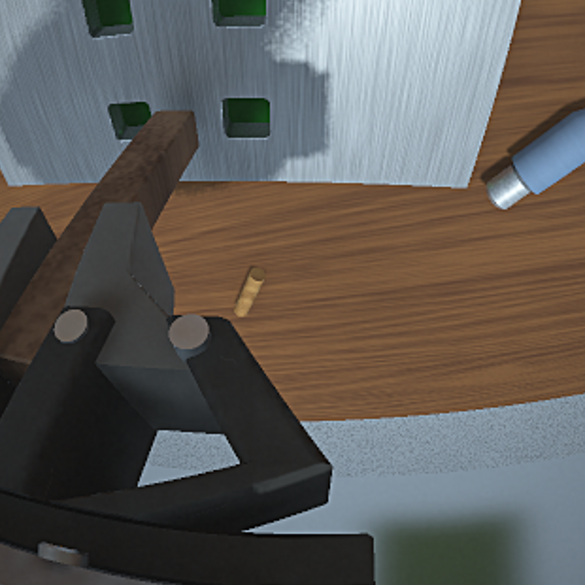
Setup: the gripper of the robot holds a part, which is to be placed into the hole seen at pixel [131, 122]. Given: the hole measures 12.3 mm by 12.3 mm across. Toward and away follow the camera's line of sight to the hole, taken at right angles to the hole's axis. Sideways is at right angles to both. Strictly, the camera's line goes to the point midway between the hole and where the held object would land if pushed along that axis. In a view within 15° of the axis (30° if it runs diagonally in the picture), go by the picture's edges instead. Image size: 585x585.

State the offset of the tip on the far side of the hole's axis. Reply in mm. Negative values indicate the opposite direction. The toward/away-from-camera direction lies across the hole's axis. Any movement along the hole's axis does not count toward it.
-9.1

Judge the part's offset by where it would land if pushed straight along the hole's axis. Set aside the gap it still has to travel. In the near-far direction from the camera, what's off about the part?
It's too near the camera.

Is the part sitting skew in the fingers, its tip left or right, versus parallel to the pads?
Right

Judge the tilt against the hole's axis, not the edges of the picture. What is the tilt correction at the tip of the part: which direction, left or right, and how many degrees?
Left, 8°
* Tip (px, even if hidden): x=177, y=128
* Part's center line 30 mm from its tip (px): x=129, y=198
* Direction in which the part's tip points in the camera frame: [0.09, -0.68, 0.73]
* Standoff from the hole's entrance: 5.6 mm
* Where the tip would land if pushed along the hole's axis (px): x=182, y=116
